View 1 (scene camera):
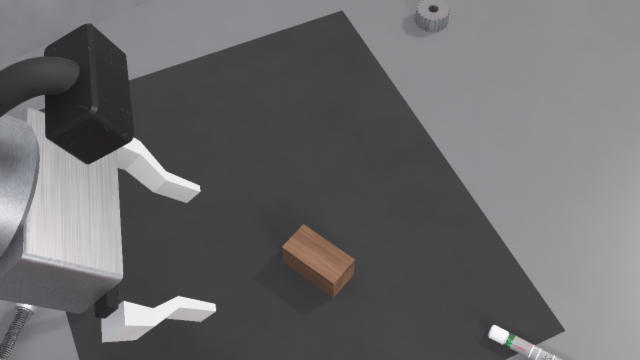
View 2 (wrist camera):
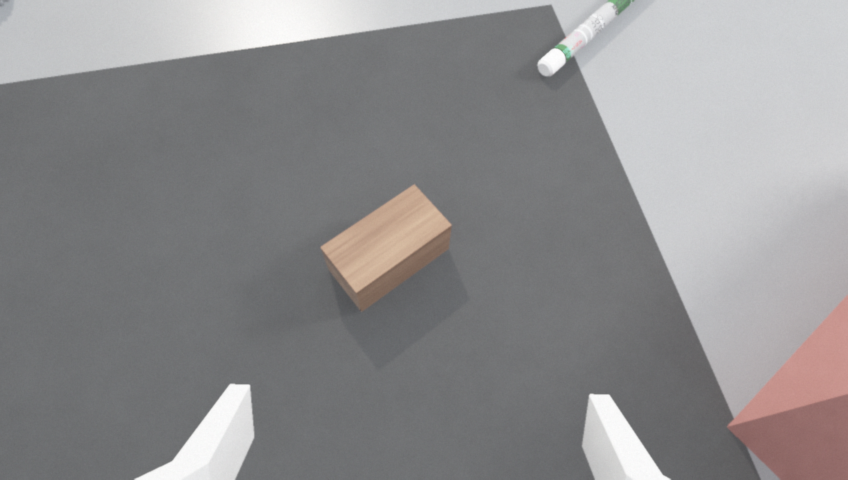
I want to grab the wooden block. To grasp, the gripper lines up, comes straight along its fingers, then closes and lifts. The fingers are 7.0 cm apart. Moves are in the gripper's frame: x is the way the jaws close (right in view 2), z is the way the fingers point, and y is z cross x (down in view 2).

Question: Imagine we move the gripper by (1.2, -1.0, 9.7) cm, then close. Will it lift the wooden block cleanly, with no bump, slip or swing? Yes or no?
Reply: No

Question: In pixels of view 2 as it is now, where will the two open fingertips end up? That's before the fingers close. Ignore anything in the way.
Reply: (361, 228) and (550, 234)

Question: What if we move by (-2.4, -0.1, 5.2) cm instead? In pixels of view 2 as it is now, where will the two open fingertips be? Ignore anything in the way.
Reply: (223, 298) and (458, 305)

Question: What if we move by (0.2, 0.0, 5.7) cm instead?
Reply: (315, 297) and (542, 303)

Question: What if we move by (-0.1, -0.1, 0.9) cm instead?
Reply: (259, 382) and (571, 391)

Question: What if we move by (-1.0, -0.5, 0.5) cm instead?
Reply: (212, 377) and (537, 386)
